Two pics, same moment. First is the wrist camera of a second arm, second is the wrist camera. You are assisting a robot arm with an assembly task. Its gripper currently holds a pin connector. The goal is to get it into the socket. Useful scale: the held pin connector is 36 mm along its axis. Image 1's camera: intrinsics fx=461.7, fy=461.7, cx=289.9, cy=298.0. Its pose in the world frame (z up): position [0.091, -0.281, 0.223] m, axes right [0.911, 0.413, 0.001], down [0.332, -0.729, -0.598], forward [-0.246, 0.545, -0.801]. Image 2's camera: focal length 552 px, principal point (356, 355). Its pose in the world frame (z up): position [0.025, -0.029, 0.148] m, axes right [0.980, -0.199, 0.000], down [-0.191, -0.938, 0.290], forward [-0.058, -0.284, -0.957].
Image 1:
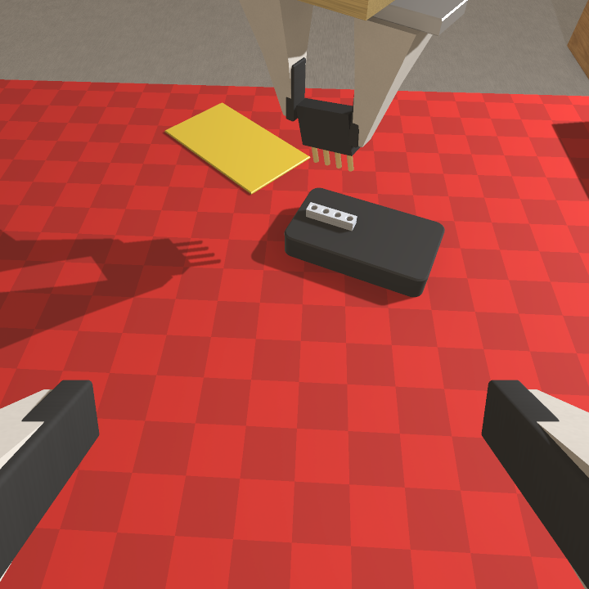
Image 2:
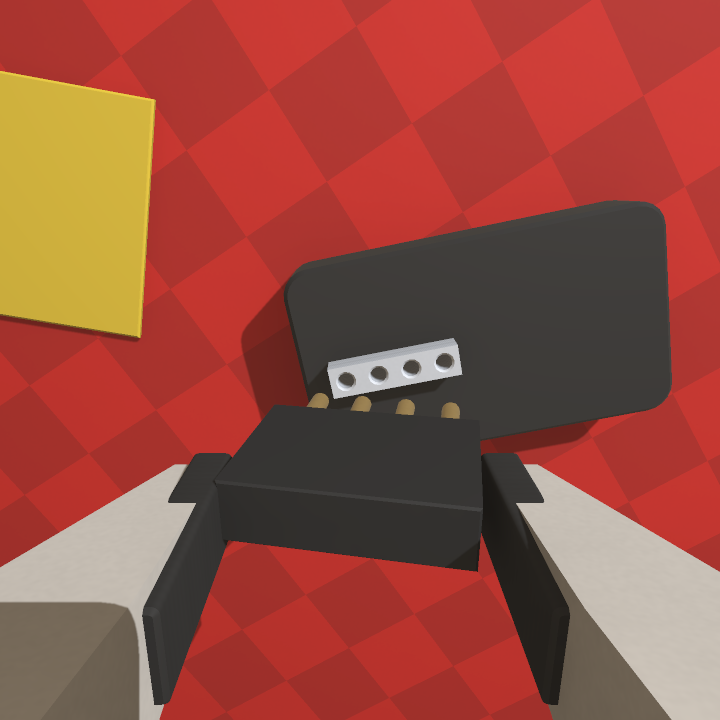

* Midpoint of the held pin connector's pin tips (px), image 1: (333, 165)
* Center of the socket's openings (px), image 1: (331, 212)
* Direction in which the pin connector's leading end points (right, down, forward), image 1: [0.18, 0.65, 0.74]
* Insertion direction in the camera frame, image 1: [0.00, 0.60, 0.80]
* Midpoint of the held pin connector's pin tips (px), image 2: (384, 405)
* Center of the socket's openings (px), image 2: (394, 372)
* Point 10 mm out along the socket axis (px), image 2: (397, 386)
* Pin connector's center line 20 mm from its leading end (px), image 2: (365, 460)
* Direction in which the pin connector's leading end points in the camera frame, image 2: [0.19, -0.33, 0.93]
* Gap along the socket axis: 31.6 mm
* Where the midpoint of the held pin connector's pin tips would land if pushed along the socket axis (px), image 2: (377, 355)
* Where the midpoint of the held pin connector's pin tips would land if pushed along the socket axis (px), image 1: (329, 206)

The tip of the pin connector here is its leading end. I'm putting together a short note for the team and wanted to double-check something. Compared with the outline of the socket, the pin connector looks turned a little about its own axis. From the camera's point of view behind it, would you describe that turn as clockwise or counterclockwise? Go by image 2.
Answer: Clockwise

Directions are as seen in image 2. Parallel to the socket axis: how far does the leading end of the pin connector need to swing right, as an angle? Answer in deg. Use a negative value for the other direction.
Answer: -11

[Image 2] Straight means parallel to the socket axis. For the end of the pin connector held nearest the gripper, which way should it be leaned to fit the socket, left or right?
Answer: right

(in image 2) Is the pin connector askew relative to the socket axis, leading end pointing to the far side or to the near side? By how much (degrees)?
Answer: 1 degree to the near side

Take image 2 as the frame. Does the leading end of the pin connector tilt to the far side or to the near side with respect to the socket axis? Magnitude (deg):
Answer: 1 degree to the near side

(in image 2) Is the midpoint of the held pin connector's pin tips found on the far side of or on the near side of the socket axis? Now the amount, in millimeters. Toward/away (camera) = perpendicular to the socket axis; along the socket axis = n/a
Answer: 4.9 mm to the near side

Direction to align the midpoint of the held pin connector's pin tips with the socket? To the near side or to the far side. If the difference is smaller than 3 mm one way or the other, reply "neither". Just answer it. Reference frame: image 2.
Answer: Far side

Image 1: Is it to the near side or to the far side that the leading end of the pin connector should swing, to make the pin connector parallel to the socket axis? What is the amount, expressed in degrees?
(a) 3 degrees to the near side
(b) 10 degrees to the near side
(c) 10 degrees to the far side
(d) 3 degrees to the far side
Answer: d
